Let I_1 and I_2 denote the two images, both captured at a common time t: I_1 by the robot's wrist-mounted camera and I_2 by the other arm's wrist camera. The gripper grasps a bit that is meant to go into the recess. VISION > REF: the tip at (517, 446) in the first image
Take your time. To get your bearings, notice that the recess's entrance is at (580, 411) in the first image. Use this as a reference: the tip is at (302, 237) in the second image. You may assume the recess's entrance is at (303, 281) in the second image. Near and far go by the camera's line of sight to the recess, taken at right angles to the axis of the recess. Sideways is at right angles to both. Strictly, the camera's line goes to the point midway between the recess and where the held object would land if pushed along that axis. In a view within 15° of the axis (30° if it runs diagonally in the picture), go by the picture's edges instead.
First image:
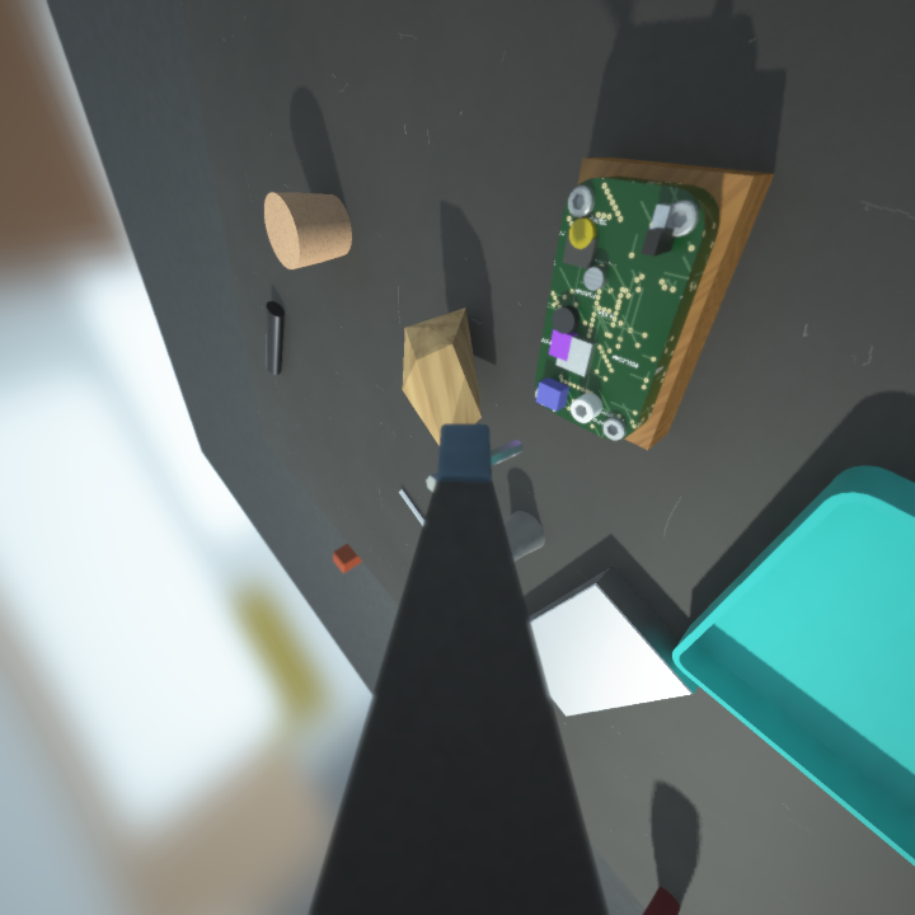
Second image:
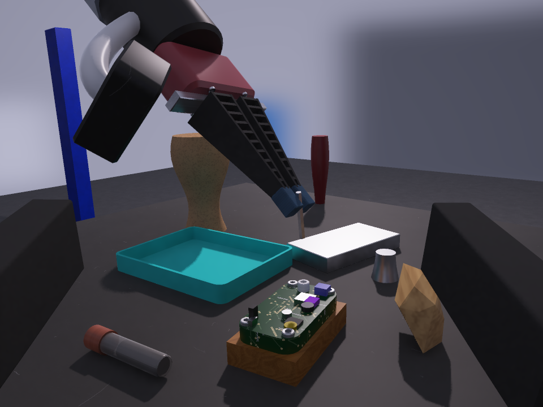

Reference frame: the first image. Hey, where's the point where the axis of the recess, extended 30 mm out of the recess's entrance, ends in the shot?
(516, 450)

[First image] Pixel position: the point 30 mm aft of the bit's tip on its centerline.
(432, 484)

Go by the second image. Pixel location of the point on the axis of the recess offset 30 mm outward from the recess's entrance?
(303, 237)

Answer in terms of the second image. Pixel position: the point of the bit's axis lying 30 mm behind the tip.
(298, 192)

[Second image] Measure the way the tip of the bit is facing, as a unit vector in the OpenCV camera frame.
[0.10, 0.93, 0.36]

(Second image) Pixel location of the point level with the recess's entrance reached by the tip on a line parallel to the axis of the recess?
(302, 282)

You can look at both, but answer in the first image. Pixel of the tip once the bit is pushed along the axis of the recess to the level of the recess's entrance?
(581, 407)

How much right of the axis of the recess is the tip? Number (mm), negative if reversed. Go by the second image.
-0.5

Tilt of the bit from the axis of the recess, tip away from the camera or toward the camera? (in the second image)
away

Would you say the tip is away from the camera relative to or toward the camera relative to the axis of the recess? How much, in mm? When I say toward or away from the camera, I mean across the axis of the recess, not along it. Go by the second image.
toward, 1.1 mm

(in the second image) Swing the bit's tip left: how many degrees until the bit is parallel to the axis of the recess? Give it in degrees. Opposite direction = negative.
+4

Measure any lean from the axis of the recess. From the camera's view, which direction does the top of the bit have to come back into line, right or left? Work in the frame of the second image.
Right

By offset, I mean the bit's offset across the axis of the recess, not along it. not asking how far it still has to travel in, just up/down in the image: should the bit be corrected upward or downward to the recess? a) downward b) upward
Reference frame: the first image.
a

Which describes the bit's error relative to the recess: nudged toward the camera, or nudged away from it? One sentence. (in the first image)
It's nudged toward the camera.
